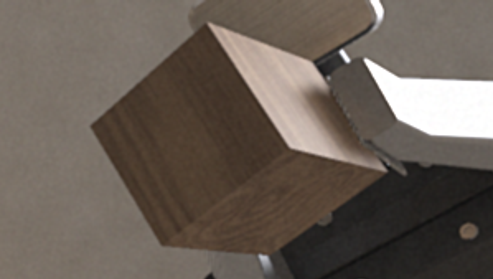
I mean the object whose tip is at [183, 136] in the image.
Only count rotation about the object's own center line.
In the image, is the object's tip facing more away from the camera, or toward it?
toward

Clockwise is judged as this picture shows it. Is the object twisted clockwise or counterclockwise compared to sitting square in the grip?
counterclockwise

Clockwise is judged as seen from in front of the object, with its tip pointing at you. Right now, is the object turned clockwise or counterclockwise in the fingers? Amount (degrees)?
4.4° counterclockwise
